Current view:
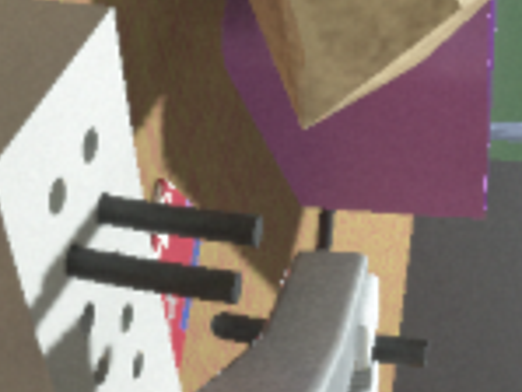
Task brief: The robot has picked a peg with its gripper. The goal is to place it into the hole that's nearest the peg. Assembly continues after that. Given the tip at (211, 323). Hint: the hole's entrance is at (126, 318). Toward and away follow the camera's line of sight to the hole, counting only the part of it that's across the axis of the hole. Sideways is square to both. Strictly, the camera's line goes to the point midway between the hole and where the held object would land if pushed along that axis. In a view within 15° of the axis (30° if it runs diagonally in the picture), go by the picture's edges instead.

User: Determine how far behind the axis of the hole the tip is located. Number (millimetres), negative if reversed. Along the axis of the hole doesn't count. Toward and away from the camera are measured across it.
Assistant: 2.6
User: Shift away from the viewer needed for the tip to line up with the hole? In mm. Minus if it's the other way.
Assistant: -2.6
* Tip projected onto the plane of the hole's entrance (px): (133, 311)
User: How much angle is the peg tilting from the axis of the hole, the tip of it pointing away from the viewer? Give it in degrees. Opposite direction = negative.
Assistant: 2
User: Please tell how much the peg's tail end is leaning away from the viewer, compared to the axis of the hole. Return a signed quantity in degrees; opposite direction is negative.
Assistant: -2
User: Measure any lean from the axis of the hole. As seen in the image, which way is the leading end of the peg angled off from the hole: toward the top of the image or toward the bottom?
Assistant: top
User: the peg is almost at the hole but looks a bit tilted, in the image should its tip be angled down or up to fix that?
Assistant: its tip should be angled down.
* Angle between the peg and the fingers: 85 degrees
